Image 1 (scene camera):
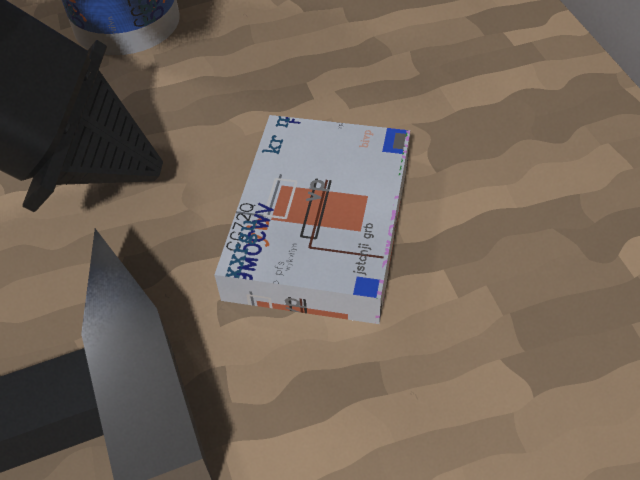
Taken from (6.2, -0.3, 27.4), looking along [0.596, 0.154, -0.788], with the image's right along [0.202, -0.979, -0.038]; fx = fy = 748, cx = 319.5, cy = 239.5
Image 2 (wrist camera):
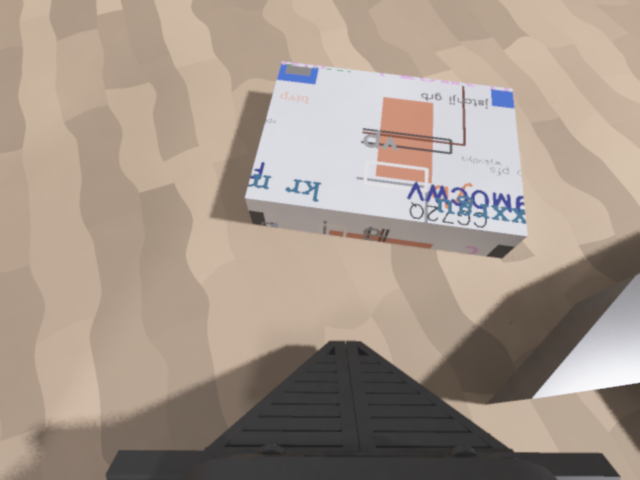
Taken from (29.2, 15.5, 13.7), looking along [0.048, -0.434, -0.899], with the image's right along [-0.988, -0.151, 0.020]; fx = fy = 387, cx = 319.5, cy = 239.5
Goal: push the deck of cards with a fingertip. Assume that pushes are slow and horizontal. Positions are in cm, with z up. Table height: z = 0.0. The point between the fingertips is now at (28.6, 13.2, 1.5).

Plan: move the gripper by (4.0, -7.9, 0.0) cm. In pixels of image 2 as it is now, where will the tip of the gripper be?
(271, 133)

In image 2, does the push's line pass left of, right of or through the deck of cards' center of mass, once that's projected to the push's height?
Left of it

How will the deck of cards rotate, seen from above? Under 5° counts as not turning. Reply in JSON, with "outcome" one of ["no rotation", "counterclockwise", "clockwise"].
{"outcome": "clockwise"}

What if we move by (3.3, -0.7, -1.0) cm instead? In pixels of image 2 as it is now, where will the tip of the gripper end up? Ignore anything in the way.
(249, 318)

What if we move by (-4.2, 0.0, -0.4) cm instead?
(476, 371)

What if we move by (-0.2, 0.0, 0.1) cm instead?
(350, 347)

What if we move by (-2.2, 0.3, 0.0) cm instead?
(414, 366)

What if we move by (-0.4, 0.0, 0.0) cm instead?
(358, 349)
